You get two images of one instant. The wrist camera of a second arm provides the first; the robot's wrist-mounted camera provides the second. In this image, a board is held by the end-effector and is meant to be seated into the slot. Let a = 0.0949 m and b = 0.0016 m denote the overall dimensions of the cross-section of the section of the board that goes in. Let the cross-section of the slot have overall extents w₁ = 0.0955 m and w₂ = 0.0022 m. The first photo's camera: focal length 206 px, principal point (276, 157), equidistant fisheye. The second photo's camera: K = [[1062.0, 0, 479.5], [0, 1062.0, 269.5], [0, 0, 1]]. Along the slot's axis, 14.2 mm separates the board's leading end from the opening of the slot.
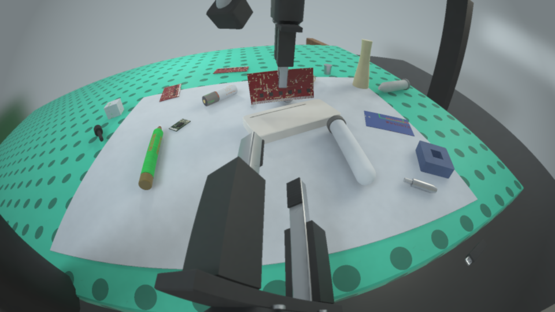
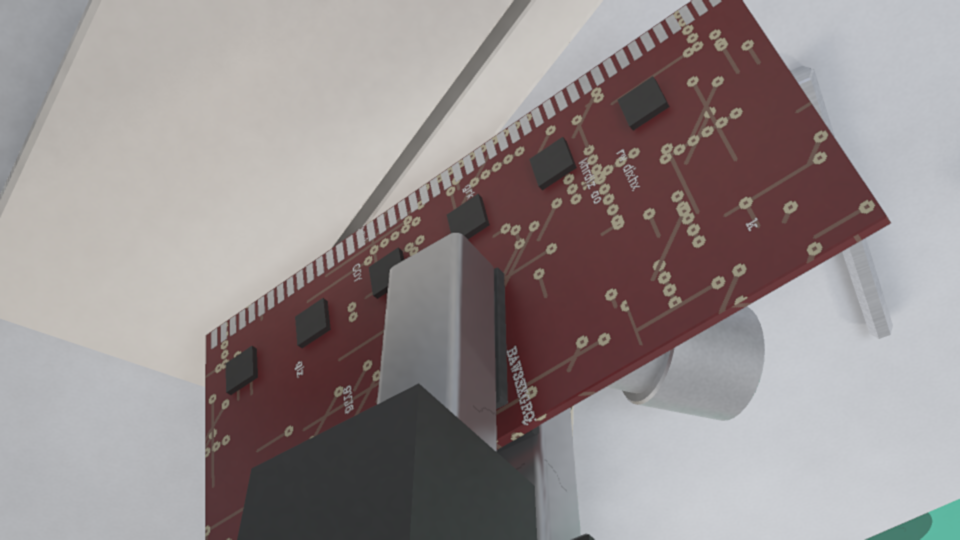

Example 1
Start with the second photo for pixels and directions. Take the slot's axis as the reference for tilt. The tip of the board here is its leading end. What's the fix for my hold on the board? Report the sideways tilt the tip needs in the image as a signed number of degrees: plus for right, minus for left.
6°

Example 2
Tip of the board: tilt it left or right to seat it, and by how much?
Right by 6°

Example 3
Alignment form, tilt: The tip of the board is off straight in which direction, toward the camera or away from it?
The tip is off straight by 2° toward the camera.

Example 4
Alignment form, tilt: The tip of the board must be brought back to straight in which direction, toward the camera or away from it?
The tip must be brought back 2° away from the camera.

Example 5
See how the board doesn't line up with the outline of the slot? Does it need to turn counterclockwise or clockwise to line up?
counterclockwise

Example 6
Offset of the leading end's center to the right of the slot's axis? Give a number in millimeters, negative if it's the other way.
-3.3

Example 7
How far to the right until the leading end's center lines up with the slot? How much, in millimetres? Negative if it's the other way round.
3.3

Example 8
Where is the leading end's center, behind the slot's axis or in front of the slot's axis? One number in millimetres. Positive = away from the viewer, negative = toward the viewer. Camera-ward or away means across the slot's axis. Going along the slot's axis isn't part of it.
5.0

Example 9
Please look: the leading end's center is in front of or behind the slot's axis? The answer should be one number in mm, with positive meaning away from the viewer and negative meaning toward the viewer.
5.0
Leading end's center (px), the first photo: (282, 100)
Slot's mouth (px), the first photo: (279, 110)
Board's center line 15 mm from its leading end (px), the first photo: (282, 91)
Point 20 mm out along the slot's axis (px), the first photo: (279, 98)
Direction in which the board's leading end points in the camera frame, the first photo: [0.08, 0.81, 0.58]
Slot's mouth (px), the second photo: (457, 89)
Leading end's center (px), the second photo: (443, 175)
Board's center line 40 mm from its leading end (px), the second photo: (495, 388)
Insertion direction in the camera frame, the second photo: [-0.08, -0.68, 0.73]
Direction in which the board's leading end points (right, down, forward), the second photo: [-0.18, -0.70, 0.69]
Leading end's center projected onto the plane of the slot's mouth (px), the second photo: (439, 118)
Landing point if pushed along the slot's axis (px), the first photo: (282, 109)

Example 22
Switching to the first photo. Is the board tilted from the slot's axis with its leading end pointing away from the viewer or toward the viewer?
Toward

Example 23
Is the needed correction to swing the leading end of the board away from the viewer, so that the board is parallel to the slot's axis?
Yes
